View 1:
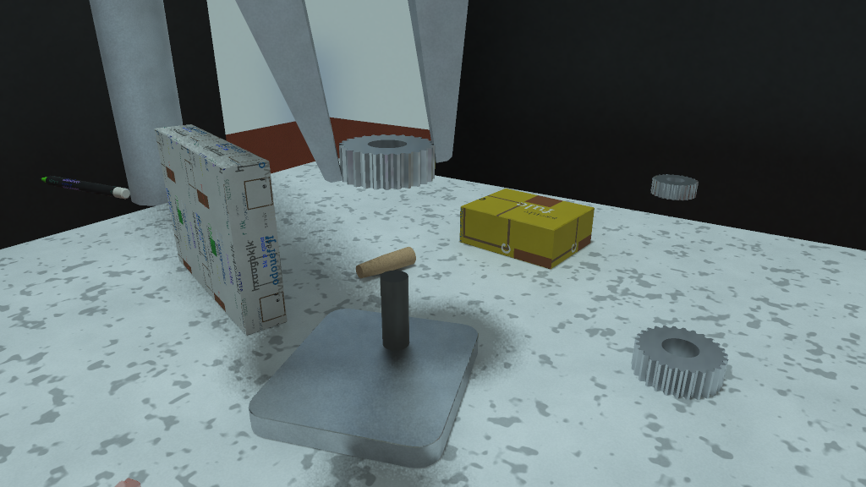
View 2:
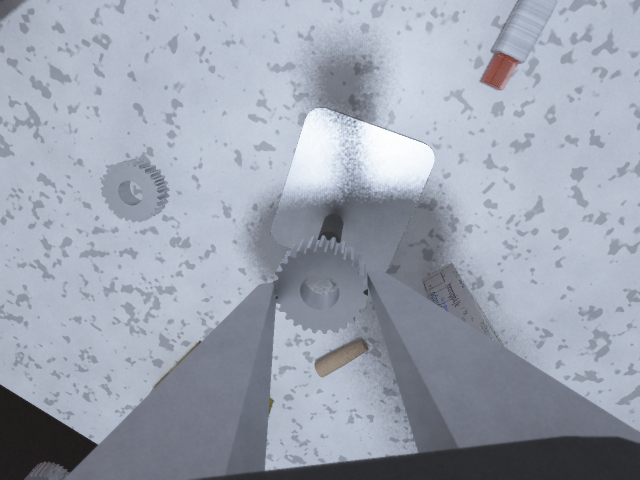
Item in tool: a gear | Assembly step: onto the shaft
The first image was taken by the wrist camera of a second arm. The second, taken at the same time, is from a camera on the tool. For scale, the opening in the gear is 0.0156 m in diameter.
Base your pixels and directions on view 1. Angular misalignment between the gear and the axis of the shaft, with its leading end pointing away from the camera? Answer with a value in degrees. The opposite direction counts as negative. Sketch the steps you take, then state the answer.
Leading end at [388, 176]
10 mm back along its center line: [387, 152]
If it were straight, that would be at [387, 152]
The difference has a component of 0.0 px away from the camera
At about 0.56 px/mm, that's 0.0 / 0.56 = 0.0 mm
Its tail end leans asin(0.0 / 10) = 0° that way
Answer: 0

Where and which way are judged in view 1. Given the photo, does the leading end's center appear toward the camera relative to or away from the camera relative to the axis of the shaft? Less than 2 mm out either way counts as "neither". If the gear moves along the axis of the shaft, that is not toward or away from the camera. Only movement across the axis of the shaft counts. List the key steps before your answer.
View 1: leading end at [388, 176], shaft at [394, 276]
View 2: leading end at [323, 278], shaft at [328, 242]
Let g be the gap along the axis, d the offset away from view 1's camera, and s the offset to the right in view 1
s ≈ -1.3 mm
In view 1 it looks 40.5 mm out along the axis: 0.9 g + 0.43 d = 40.5
In view 2 it looks 15.2 mm out along the axis: 0.35 g + 0.91 d + 0.22 s = 15.2
Solving: g = 45.2 mm, d = -0.4 mm
Answer: neither
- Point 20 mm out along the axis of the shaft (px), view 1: [392, 233]
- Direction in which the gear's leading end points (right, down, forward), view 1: [-0.01, 0.93, 0.38]
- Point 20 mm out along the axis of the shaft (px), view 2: [325, 256]
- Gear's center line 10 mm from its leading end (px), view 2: [320, 288]
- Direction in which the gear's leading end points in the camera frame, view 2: [0.11, -0.33, 0.94]
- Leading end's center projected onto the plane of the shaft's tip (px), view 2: [331, 242]
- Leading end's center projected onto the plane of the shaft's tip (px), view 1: [391, 276]

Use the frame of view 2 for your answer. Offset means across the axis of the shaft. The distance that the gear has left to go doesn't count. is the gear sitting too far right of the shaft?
yes
